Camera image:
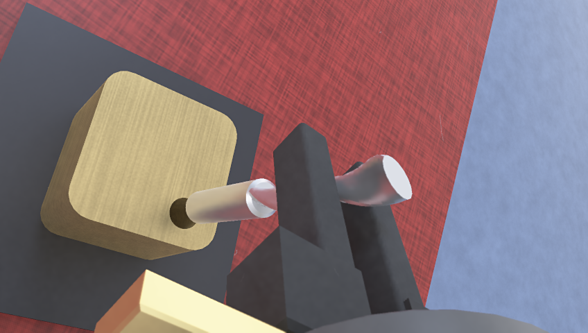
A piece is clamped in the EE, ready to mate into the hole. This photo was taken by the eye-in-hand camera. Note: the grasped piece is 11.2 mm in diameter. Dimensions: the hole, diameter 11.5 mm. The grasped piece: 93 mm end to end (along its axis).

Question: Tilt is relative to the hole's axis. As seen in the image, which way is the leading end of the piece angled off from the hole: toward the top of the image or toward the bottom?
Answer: top
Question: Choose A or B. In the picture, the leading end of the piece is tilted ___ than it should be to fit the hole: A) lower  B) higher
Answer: B
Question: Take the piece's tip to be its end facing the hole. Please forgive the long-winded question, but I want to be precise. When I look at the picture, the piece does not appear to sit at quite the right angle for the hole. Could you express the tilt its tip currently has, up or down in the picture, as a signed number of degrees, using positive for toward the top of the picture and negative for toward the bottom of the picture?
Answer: +5°
